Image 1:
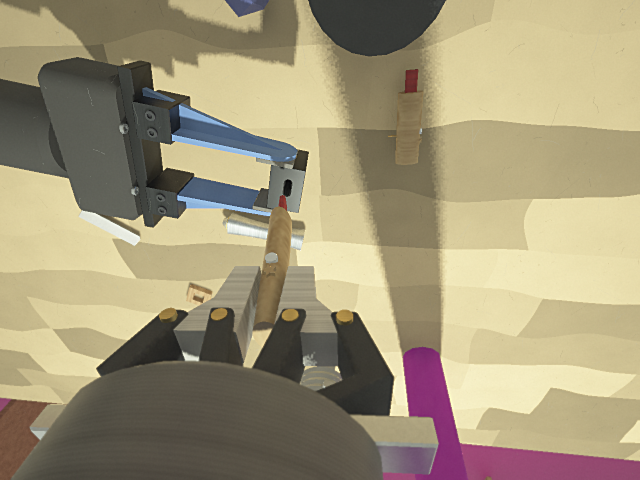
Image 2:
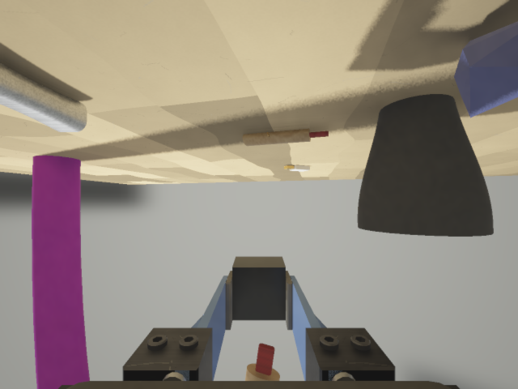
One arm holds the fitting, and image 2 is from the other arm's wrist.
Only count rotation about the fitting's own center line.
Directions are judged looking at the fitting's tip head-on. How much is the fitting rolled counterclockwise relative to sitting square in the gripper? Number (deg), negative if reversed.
0
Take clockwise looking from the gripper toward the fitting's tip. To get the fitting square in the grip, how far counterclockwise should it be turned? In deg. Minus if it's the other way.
0
